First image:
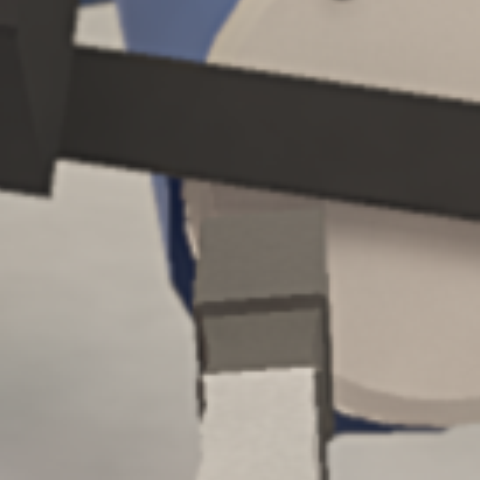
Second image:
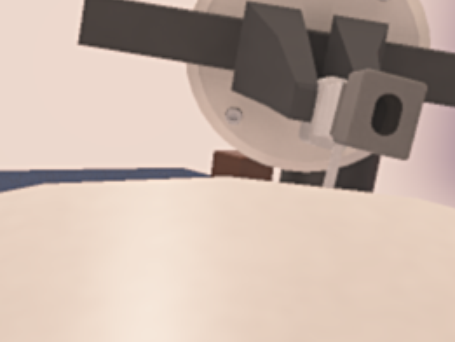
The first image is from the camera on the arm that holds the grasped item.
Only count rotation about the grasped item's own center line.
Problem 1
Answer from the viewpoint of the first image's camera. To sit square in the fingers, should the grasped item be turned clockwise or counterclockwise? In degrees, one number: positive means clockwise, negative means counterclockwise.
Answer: 5
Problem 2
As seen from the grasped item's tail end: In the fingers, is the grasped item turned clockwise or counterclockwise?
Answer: Counterclockwise
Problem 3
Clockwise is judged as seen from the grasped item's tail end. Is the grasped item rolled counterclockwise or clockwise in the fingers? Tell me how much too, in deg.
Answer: Counterclockwise, 5°
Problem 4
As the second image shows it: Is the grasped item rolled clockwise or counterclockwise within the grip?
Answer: Clockwise
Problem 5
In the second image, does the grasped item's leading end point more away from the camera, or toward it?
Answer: Toward
